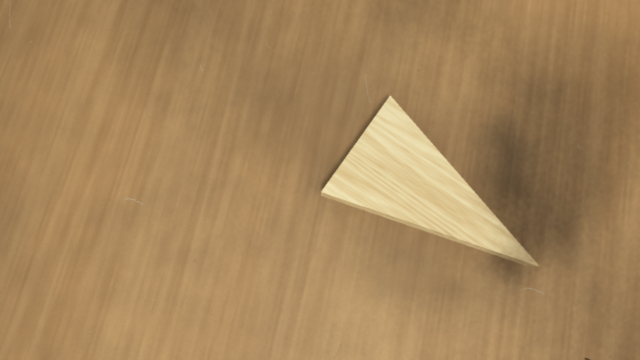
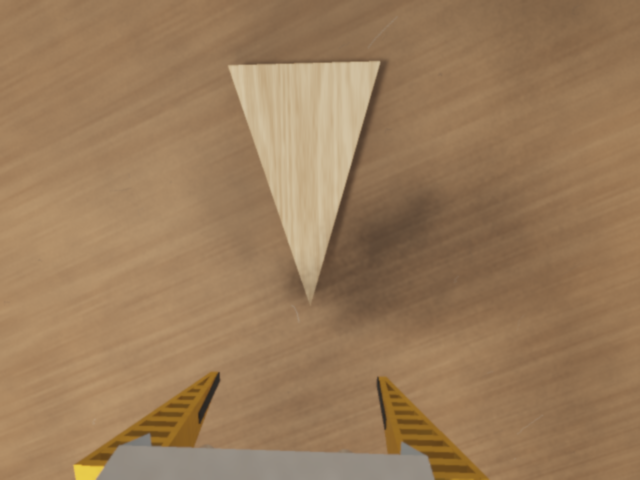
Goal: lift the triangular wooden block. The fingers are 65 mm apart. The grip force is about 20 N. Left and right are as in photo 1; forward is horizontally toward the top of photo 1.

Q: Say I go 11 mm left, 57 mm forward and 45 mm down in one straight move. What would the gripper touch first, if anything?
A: Nothing
